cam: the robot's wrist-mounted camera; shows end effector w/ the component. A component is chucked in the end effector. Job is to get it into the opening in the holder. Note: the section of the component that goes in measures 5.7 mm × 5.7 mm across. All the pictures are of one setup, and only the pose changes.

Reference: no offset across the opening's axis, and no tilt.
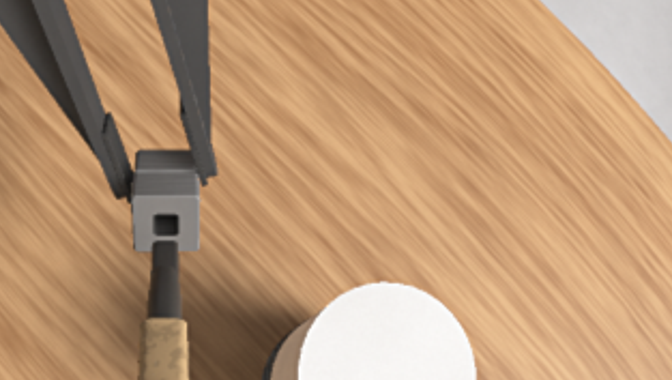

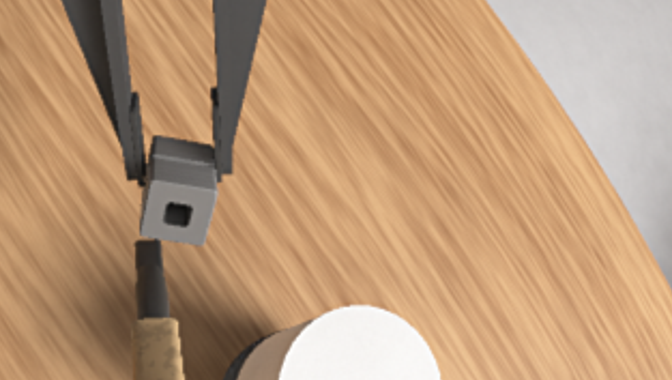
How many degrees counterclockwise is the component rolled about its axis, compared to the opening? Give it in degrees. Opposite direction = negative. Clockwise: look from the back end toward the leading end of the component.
12
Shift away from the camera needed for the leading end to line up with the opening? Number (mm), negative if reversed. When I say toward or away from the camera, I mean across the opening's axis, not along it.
-2.8
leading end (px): (148, 249)
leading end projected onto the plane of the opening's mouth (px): (149, 224)
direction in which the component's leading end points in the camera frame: [-0.10, -0.60, 0.79]

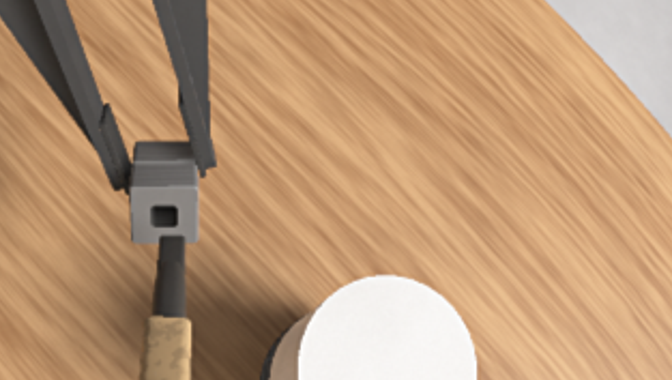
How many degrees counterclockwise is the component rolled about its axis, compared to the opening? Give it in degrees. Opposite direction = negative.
0
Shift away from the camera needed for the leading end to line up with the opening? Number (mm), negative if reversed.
-0.8
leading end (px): (172, 245)
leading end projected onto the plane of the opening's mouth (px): (172, 219)
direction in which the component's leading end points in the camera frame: [0.01, -0.62, 0.78]

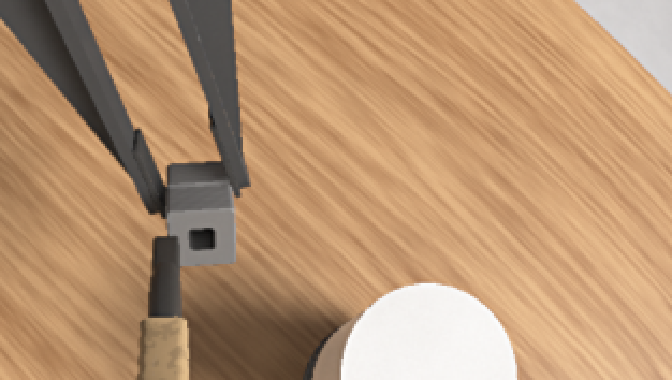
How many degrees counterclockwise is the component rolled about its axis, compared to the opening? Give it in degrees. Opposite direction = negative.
-2
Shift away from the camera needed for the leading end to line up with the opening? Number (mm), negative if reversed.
3.7
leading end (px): (166, 246)
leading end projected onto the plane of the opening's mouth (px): (167, 226)
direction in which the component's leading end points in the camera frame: [-0.02, -0.62, 0.79]

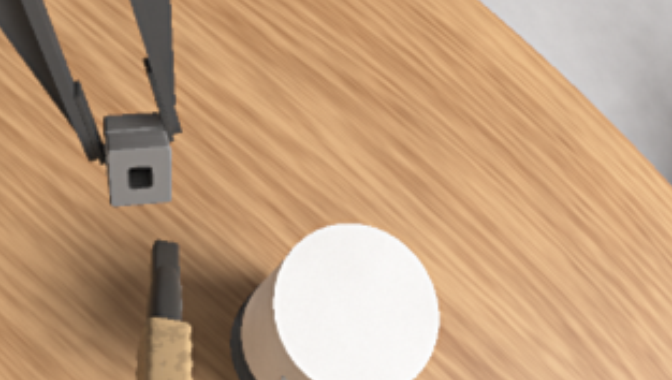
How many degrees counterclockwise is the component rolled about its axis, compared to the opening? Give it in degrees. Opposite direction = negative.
-13
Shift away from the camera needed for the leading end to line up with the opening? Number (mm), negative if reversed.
-5.5
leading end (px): (164, 250)
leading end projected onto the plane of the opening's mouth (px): (152, 195)
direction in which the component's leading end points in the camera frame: [-0.03, -0.60, 0.80]

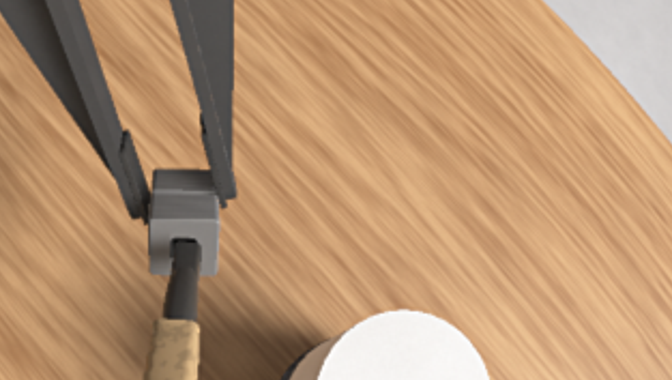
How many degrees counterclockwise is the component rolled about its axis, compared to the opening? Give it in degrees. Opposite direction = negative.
1
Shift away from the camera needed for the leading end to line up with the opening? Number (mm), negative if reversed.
1.2
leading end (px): (188, 252)
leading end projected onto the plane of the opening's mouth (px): (188, 244)
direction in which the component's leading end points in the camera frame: [0.07, -0.59, 0.81]

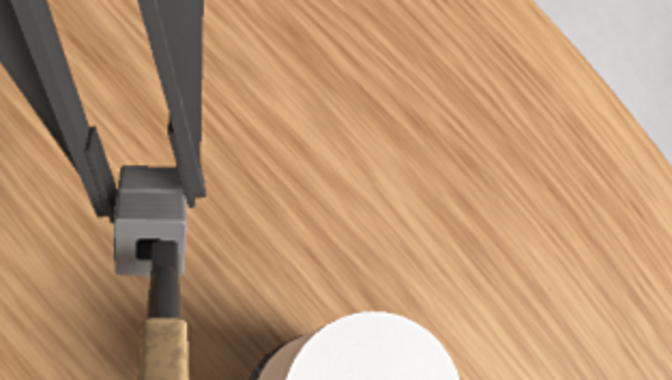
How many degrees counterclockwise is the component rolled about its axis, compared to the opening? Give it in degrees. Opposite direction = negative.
2
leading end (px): (165, 250)
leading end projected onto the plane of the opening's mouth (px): (165, 250)
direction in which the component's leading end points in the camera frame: [-0.03, -0.60, 0.80]

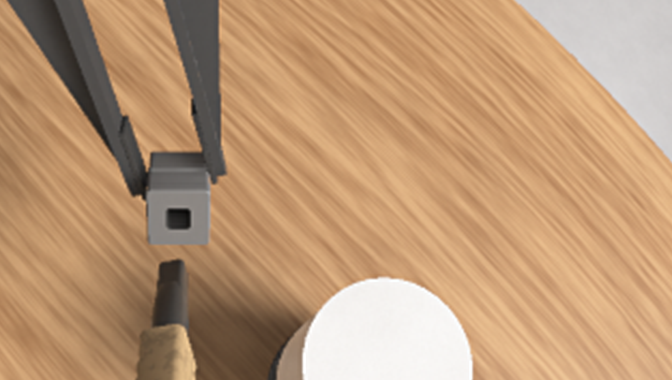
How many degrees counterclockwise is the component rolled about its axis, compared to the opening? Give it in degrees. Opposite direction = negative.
13
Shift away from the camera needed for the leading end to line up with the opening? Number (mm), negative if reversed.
-1.1
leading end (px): (173, 270)
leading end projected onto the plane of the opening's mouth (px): (174, 223)
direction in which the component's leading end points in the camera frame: [0.01, -0.51, 0.86]
